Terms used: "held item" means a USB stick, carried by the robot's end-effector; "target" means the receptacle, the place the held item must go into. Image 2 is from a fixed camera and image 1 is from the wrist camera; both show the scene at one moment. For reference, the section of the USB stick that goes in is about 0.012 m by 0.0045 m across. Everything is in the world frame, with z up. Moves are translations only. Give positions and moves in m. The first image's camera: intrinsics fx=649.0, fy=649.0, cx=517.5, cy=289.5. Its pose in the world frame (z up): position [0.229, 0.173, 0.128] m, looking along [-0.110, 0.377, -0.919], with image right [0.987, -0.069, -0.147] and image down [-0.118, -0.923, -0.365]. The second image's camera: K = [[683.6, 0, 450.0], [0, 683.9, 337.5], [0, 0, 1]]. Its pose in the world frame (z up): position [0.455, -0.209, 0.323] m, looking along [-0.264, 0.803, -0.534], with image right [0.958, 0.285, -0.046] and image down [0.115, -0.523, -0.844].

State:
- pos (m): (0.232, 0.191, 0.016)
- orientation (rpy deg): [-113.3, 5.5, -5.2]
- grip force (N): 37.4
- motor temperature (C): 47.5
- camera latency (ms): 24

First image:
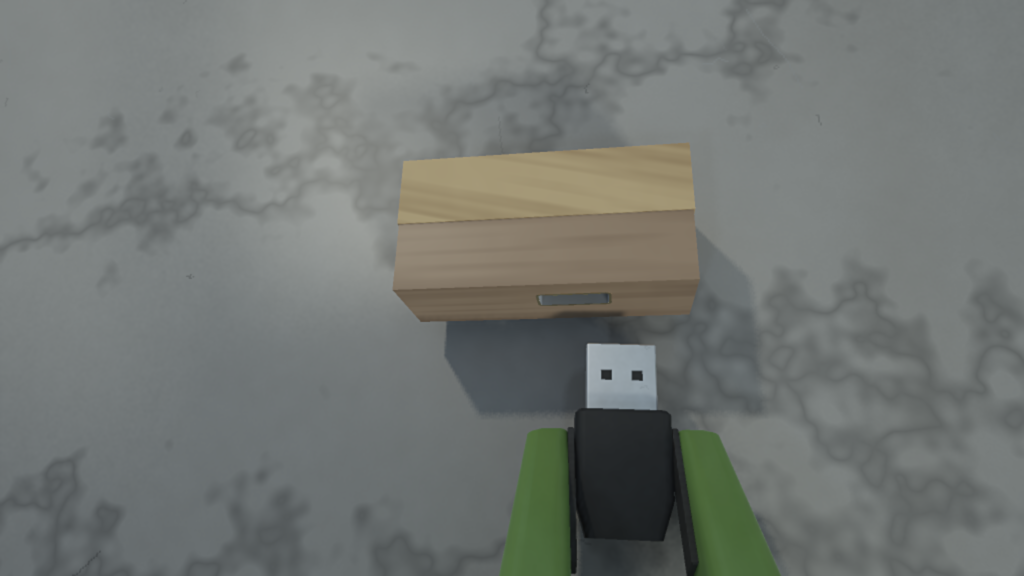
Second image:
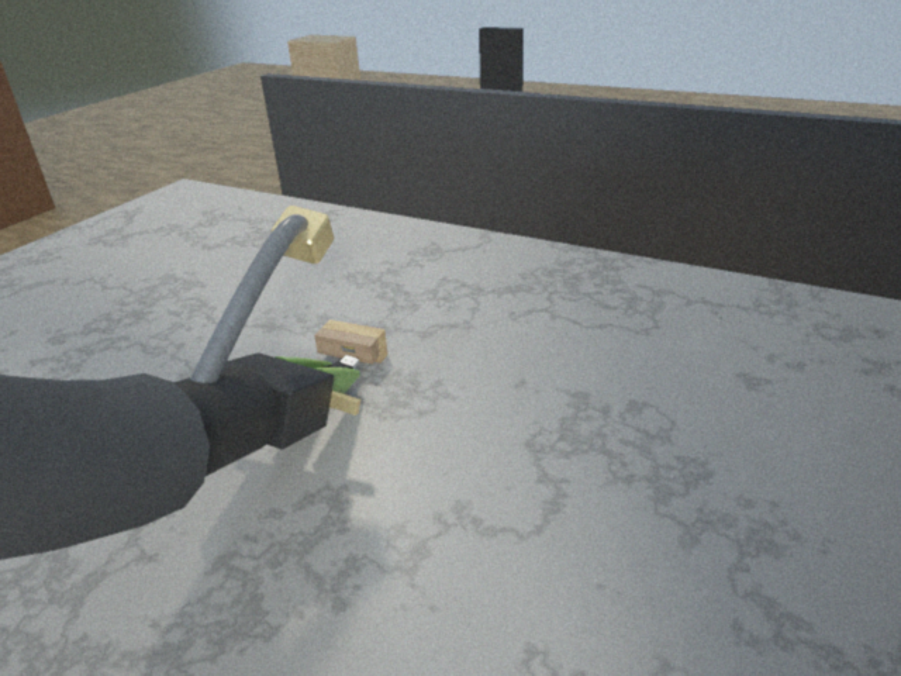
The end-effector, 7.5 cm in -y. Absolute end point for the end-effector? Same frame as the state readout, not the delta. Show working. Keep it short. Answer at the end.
Now at (0.232, 0.191, 0.016)
Move by (0.000, -0.075, 0.000)
x: 0.232 + 0.000 = 0.232
y: 0.191 - 0.075 = 0.116
z: 0.016 + 0.000 = 0.016
So: (0.232, 0.116, 0.016)
